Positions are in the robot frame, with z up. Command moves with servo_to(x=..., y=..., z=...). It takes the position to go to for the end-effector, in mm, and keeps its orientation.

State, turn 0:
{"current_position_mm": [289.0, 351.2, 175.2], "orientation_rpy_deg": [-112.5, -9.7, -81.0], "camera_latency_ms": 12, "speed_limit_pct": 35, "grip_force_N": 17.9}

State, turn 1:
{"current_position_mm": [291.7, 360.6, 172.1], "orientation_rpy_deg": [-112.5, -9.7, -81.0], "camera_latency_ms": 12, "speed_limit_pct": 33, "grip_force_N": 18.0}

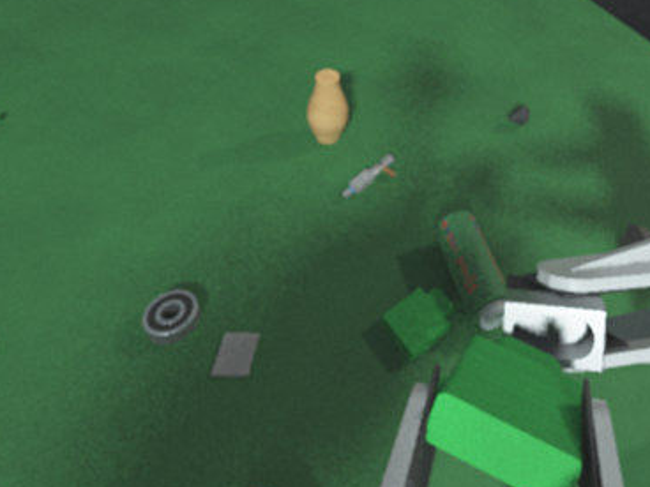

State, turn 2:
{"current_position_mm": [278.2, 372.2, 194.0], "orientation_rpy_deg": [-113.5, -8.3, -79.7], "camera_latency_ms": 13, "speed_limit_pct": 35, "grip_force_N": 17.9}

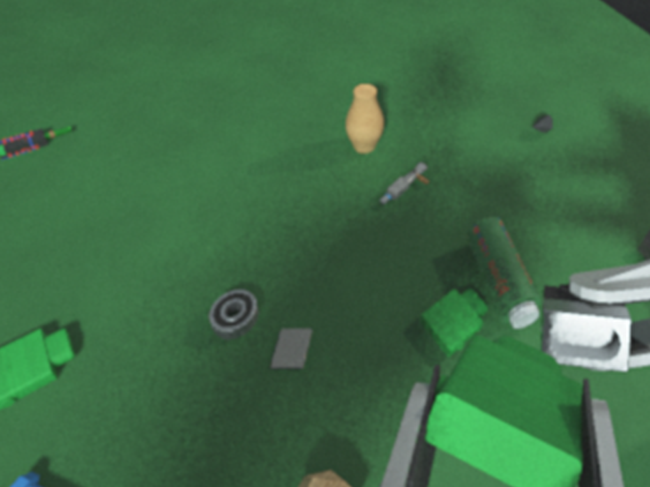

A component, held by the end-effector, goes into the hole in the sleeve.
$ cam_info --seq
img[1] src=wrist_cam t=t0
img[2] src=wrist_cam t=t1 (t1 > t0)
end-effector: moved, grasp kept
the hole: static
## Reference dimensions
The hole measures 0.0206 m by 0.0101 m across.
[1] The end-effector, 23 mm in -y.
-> servo_to(x=278.2, y=349.2, z=194.0)
